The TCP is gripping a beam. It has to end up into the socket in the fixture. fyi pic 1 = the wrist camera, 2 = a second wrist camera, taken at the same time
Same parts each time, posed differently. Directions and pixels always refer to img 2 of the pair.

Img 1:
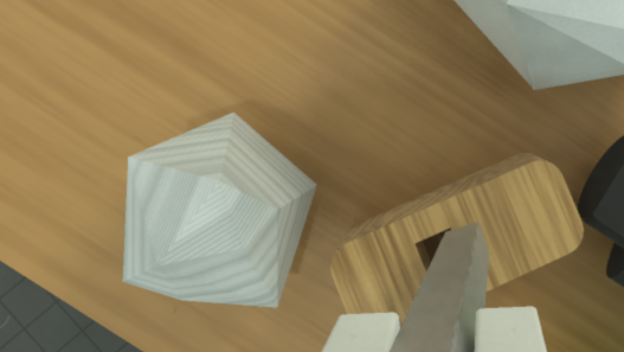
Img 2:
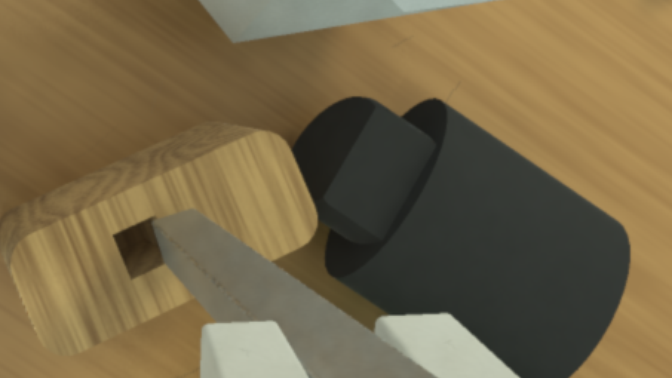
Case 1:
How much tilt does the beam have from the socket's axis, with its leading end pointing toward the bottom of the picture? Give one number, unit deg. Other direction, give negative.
+0.3
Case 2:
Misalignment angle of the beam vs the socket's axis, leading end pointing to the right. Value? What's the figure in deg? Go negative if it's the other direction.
+6.4
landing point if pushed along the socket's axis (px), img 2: [175, 233]

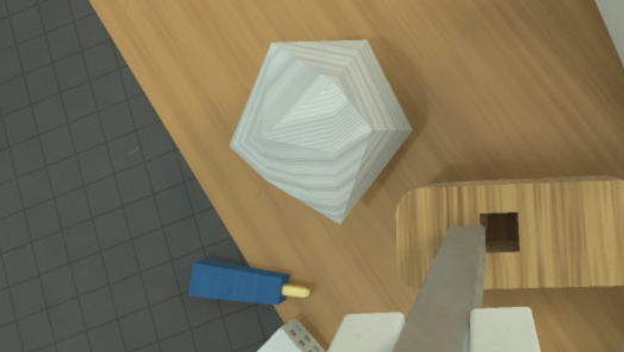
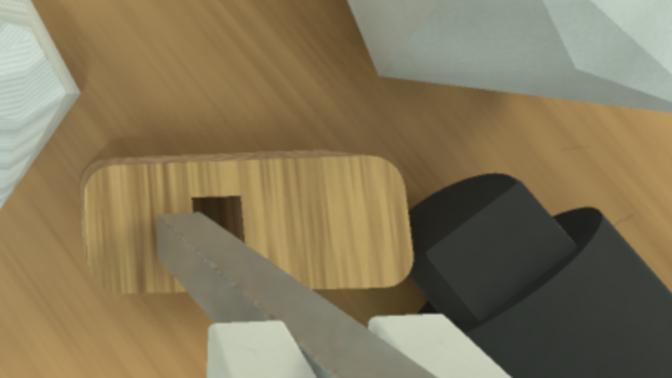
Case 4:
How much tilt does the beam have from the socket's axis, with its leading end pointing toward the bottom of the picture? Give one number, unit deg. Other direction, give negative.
-3.8
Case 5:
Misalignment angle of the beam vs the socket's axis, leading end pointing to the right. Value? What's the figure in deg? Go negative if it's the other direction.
-4.3
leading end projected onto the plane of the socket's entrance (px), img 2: [178, 234]

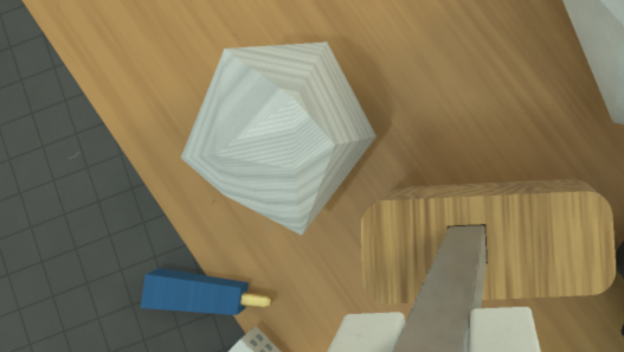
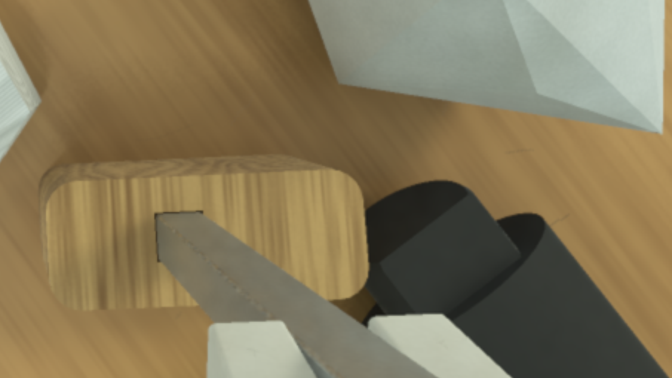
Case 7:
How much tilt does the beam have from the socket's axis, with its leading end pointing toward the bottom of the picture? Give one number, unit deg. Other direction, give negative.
0.0
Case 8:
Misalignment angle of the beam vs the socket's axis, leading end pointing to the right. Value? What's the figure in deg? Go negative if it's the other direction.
0.0
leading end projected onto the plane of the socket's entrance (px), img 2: [180, 236]

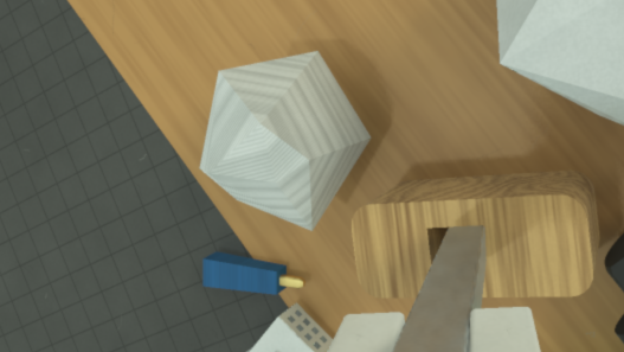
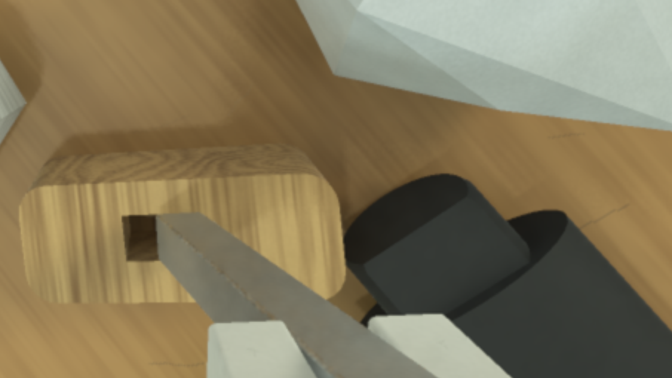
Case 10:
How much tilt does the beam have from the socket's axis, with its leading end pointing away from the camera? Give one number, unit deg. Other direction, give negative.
+7.4
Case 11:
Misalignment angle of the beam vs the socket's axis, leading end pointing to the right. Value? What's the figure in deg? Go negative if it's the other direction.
-13.1
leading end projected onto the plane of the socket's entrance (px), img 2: [180, 231]

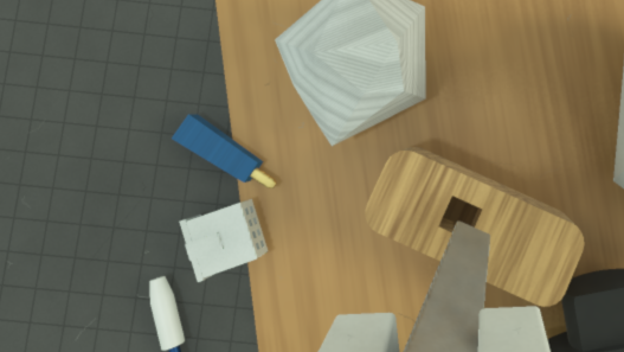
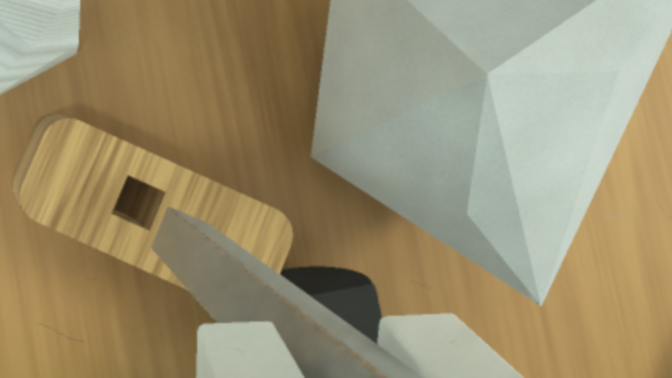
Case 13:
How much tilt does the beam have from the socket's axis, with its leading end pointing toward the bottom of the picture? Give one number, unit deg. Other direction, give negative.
-1.2
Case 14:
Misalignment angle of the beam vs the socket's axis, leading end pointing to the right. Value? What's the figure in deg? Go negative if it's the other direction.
+3.1
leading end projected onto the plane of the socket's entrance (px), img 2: [147, 214]

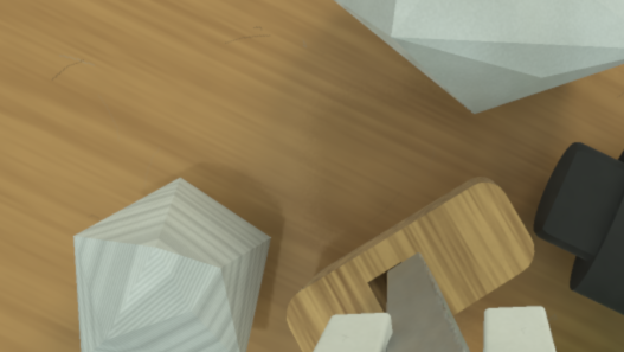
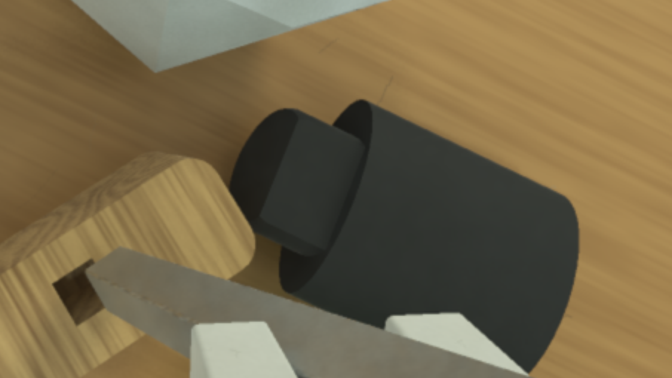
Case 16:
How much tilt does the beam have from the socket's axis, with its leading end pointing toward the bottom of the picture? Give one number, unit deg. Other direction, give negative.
+3.9
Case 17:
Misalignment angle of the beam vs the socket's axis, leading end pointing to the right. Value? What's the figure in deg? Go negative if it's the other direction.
-6.1
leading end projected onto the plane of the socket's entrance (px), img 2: [108, 272]
